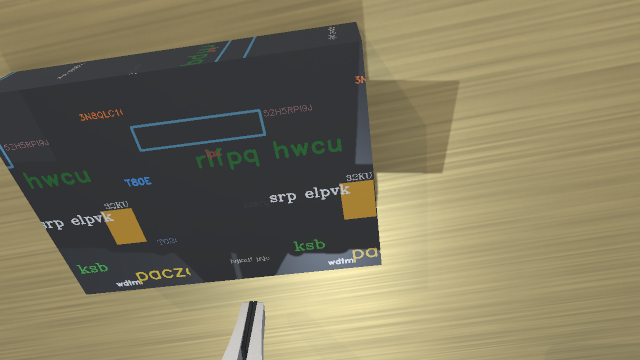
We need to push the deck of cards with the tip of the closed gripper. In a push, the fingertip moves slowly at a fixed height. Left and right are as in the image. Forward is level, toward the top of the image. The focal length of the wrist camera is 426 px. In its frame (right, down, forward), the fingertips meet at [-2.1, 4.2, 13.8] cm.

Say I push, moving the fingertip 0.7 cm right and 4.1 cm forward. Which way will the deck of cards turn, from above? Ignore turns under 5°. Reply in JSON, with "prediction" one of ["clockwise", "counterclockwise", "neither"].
{"prediction": "counterclockwise"}
